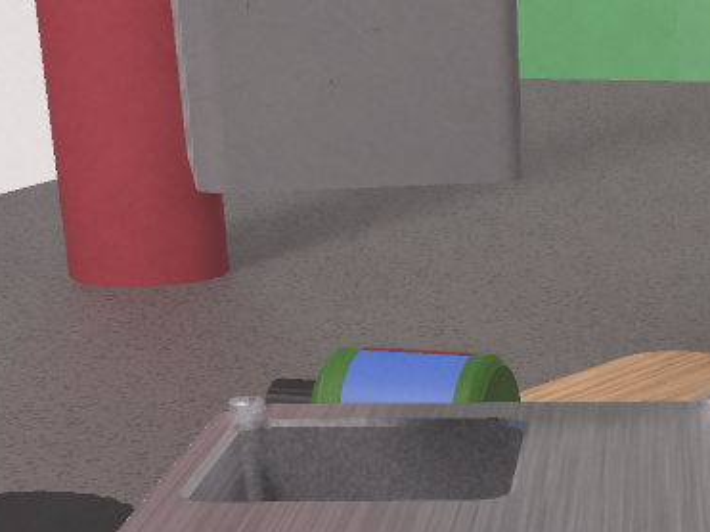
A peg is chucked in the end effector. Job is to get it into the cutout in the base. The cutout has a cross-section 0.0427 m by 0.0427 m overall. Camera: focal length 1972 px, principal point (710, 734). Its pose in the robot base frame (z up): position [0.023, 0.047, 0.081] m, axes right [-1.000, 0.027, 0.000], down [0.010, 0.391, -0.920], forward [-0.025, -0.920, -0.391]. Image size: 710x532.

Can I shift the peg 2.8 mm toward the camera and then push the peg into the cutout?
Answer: Not yet. Twist the peg 14° clockwise, as seen from its upper end. Then make that move, and guide it straight in.
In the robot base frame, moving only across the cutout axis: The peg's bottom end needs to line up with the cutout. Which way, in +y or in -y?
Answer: +y
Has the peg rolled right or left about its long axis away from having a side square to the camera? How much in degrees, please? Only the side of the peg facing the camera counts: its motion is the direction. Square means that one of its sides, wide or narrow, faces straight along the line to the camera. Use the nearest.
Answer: right, 6°
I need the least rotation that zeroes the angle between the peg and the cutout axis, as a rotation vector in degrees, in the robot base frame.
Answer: [1, 0, 0]
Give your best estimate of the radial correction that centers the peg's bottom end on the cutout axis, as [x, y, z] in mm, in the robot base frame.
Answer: [0.1, 2.8, 0.0]
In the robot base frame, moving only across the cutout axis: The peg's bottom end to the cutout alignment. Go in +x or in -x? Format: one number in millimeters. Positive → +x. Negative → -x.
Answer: 0.1
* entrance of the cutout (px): (365, 456)
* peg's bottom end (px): (349, 165)
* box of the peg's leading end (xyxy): [185, 140, 529, 194]
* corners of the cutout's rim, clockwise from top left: (242, 420), (525, 419), (506, 497), (180, 500)
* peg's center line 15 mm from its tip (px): (340, 47)
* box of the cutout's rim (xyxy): [180, 419, 525, 500]
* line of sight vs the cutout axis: 75°
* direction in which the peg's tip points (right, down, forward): [0.00, 0.91, 0.41]
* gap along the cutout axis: 39.5 mm
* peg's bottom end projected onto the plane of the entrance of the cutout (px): (368, 451)
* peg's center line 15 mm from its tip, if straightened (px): (340, 47)
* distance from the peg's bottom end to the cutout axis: 2.8 mm
